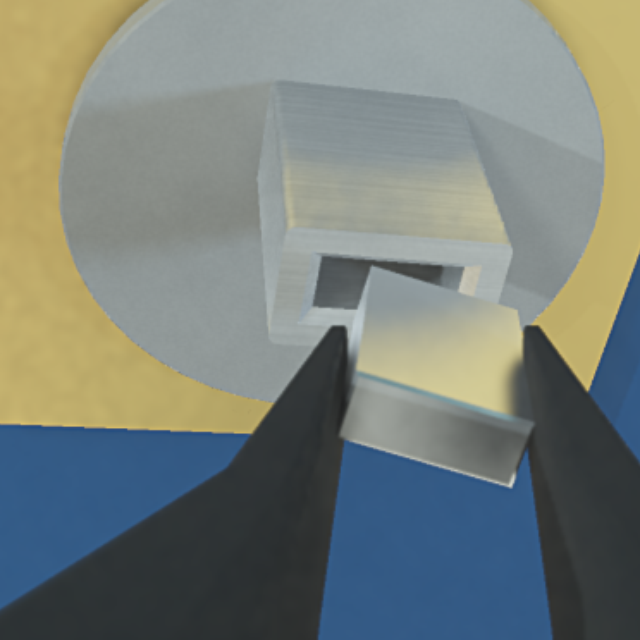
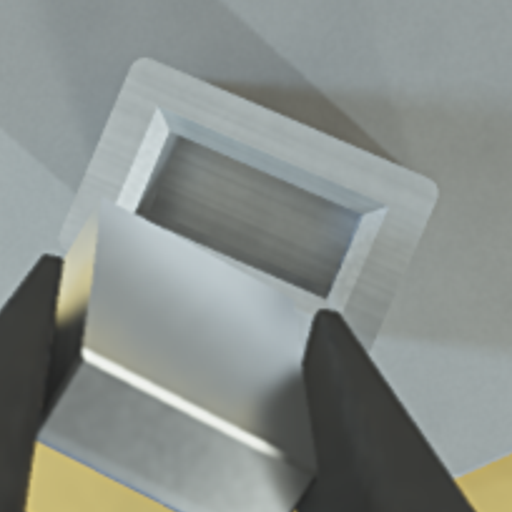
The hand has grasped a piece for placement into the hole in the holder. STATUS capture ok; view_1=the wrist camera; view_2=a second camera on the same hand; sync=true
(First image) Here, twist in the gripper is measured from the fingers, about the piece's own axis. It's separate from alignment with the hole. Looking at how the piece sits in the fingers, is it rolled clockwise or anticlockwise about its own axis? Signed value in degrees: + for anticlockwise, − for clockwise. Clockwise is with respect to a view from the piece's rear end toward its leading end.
-18.0
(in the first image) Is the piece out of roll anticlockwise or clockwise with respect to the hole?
clockwise
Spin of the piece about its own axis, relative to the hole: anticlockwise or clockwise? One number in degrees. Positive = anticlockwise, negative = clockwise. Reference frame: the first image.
-7.5
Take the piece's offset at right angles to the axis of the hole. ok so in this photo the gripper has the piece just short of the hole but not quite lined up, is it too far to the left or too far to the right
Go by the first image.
too far to the right
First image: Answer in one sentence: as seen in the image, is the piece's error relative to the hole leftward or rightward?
Its error is rightward.
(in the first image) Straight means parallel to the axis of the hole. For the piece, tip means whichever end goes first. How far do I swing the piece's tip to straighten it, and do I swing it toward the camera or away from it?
18.4°, toward the camera
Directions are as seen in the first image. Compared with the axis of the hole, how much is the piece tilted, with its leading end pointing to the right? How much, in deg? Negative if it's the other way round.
5.7
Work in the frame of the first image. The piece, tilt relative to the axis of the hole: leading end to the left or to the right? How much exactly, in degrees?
5.7° right
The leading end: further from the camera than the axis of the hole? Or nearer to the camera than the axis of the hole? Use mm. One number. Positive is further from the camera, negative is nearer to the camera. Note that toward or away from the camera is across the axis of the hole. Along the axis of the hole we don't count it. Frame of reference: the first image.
-6.4
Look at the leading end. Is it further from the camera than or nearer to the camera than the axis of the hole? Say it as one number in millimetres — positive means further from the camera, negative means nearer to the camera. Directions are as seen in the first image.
-6.4
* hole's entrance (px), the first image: [390, 294]
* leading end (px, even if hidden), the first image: [435, 314]
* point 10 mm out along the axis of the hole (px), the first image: [398, 336]
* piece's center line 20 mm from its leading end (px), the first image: [435, 373]
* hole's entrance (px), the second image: [246, 215]
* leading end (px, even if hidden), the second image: [176, 283]
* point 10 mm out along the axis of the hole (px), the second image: [241, 218]
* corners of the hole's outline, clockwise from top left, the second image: [167, 130], [364, 215], [326, 301], [131, 215]
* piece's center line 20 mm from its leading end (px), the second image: [175, 371]
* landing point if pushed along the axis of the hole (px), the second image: [188, 273]
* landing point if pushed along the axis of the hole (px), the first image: [420, 254]
